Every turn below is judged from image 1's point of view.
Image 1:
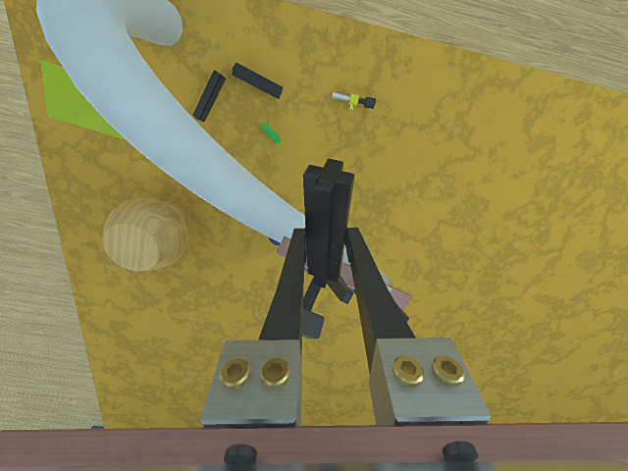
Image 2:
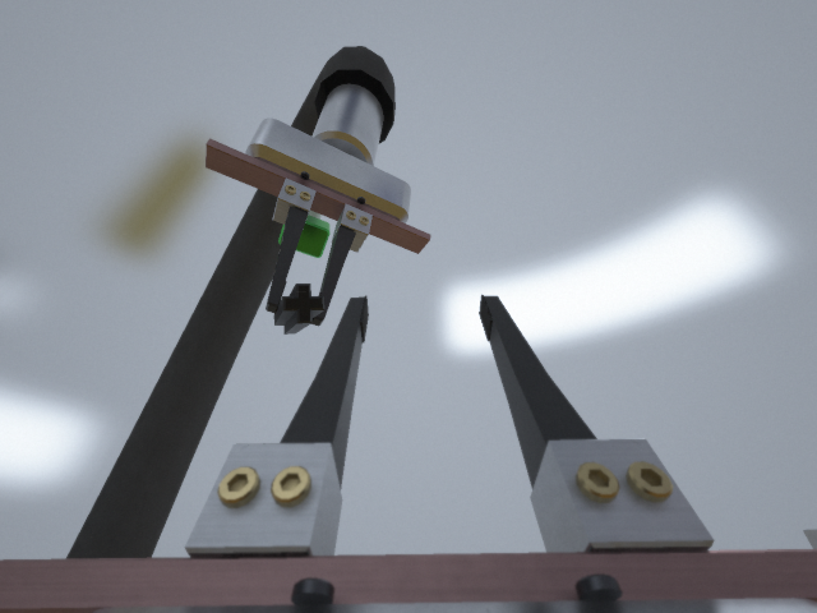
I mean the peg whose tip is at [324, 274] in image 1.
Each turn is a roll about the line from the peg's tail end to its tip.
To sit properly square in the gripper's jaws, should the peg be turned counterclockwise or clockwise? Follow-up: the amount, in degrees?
counterclockwise, 19°
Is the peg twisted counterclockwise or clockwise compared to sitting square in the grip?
clockwise
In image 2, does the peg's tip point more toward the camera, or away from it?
toward
